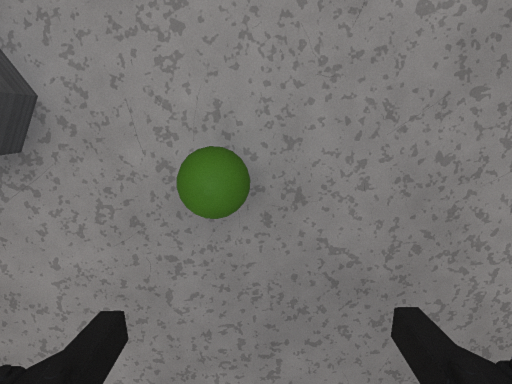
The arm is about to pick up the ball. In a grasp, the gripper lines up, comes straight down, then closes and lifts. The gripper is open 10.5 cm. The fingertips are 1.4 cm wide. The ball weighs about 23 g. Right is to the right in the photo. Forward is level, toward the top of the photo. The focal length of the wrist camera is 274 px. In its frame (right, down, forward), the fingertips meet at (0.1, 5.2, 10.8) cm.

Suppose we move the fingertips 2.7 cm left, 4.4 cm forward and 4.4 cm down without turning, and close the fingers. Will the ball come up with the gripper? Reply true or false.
false
